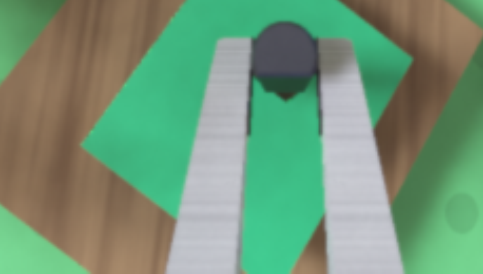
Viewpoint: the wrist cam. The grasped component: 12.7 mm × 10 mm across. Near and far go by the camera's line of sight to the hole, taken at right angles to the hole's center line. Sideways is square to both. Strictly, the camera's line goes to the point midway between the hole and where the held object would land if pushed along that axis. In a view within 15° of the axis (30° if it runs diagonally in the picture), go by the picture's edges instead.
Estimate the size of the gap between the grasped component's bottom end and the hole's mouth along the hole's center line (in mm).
6.0 mm
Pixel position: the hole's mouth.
[279, 76]
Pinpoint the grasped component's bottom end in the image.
[284, 78]
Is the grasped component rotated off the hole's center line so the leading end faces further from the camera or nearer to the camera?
Further
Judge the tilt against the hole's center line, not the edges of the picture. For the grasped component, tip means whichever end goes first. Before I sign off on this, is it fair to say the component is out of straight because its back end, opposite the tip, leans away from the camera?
No
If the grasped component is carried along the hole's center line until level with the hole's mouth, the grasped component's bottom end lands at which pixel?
[279, 76]
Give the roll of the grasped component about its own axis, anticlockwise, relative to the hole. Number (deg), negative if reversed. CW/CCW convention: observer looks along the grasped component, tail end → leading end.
+35
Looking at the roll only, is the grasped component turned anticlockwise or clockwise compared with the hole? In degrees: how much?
Anticlockwise, 35°
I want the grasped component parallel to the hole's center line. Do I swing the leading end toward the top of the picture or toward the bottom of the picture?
Up
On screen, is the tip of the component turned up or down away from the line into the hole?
down
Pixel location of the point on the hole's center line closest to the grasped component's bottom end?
[284, 78]
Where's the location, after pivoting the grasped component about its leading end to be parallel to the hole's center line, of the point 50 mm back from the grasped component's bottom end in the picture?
[343, 104]
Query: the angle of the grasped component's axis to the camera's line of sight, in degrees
3°
